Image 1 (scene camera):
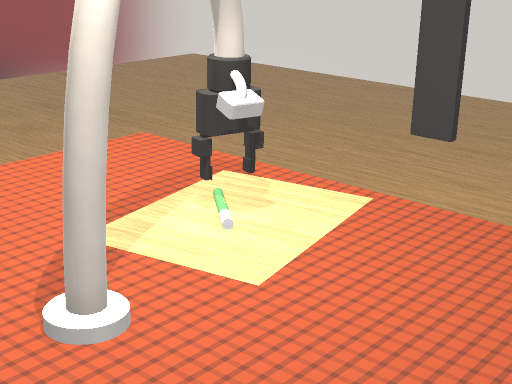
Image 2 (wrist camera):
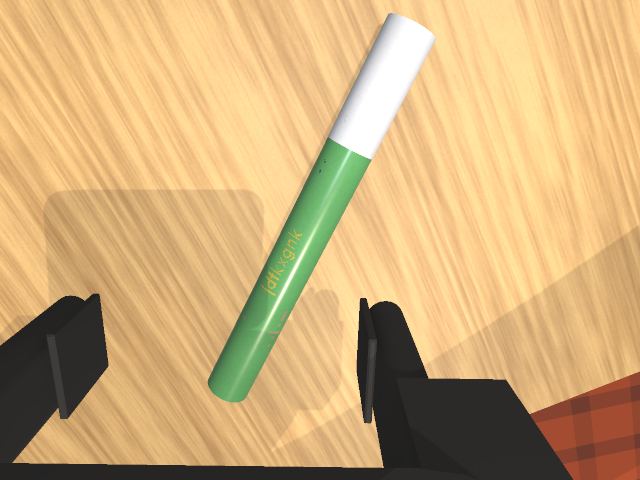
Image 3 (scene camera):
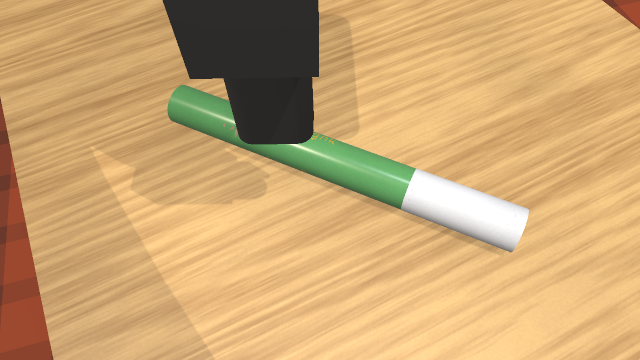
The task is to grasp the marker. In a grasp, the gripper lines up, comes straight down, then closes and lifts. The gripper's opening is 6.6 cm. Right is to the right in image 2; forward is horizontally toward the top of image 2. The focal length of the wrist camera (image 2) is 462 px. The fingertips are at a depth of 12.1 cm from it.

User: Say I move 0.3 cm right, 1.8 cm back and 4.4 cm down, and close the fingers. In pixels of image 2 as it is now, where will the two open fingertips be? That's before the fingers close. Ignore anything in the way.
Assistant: [173, 317] and [355, 320]

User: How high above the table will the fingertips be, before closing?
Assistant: 0.7 cm

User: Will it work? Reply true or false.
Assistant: true

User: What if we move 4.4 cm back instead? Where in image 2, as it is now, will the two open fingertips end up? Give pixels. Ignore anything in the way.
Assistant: [126, 468] and [354, 470]

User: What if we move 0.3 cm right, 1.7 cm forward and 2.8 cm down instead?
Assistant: [146, 237] and [359, 241]
